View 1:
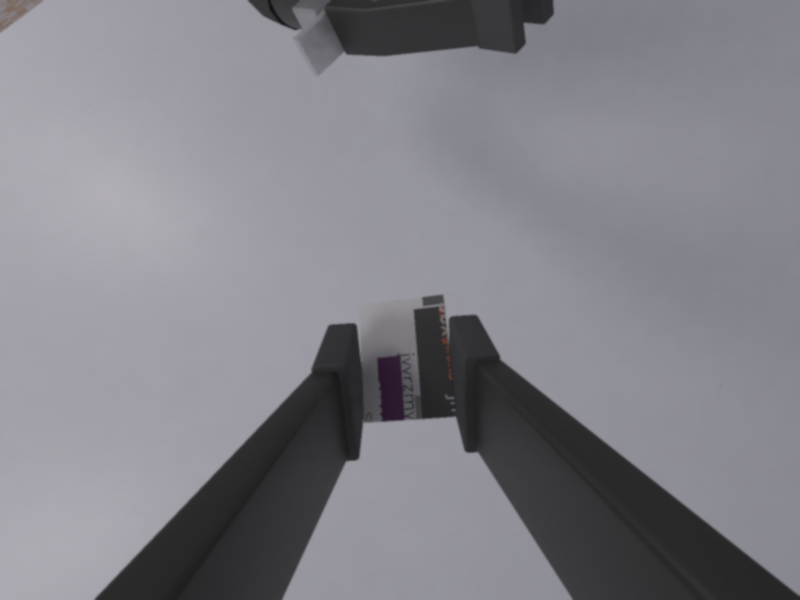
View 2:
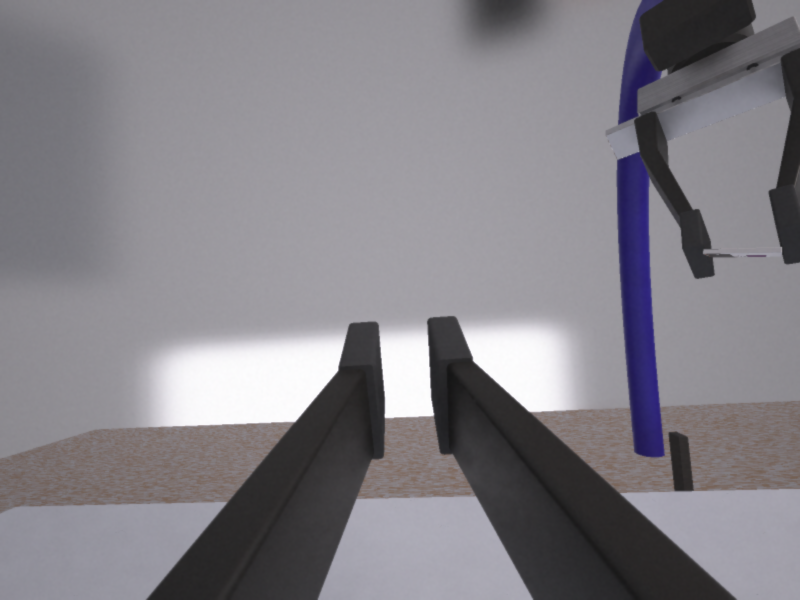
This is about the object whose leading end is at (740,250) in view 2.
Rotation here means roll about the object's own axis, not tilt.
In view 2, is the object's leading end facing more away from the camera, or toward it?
Toward

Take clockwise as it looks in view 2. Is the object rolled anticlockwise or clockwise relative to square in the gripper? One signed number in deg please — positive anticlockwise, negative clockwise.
-12
